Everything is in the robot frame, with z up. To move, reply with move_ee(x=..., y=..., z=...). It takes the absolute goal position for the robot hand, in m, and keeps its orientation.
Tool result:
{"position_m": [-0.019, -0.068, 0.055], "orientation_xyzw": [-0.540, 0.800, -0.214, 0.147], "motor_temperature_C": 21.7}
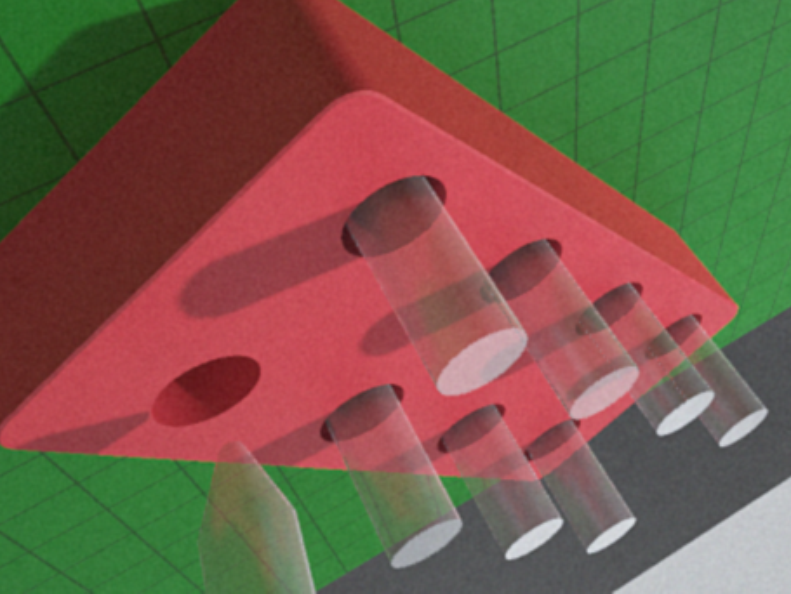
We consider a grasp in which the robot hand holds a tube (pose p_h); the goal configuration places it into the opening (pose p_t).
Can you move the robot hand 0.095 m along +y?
move_ee(x=-0.019, y=0.027, z=0.055)
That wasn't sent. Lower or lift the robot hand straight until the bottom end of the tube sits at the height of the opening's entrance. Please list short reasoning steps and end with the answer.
Now at [-0.019, -0.068, 0.055]
Move by [0.000, 0.000, -0.008]
x: -0.019 + 0.000 = -0.019
y: -0.068 + 0.000 = -0.068
z: 0.055 - 0.008 = 0.047
Answer: move_ee(x=-0.019, y=-0.068, z=0.047)
